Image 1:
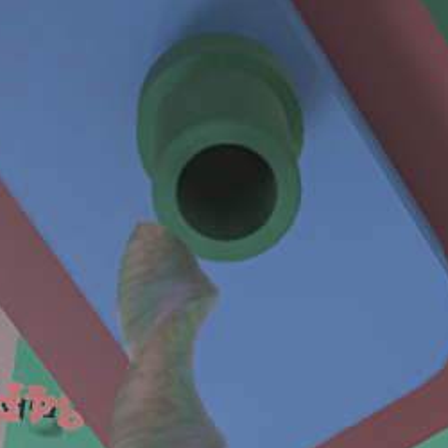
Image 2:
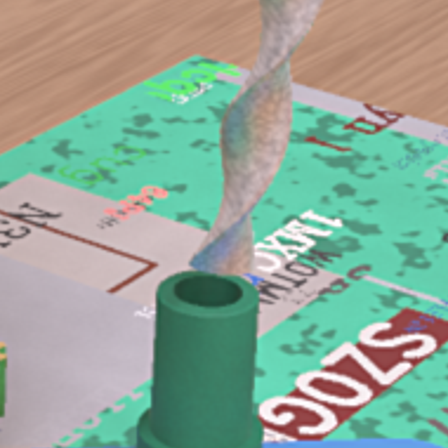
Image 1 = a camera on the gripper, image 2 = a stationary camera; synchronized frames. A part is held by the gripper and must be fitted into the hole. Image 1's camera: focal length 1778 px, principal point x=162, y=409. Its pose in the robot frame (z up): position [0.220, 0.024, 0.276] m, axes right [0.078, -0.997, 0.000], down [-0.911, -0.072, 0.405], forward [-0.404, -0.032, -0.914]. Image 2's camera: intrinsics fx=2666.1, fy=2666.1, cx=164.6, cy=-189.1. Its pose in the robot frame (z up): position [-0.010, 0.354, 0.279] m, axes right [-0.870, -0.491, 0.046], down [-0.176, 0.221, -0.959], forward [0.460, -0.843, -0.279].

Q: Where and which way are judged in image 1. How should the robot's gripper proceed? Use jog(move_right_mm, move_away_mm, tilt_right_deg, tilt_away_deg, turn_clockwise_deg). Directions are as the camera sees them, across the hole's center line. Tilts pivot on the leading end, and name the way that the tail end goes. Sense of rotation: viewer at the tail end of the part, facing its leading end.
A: jog(6.6, -4.2, 1, -10, 0)
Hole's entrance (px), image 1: x=226, y=192
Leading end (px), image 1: x=168, y=257
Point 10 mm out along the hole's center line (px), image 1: x=229, y=221
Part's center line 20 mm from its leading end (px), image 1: x=168, y=359
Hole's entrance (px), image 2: x=208, y=291
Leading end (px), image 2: x=221, y=266
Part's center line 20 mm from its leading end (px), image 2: x=249, y=153
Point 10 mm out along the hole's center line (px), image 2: x=211, y=233
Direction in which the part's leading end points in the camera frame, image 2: [-0.21, 0.92, 0.35]
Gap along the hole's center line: 8.1 mm
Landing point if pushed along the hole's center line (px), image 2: x=218, y=314
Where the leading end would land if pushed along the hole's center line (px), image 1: x=168, y=233
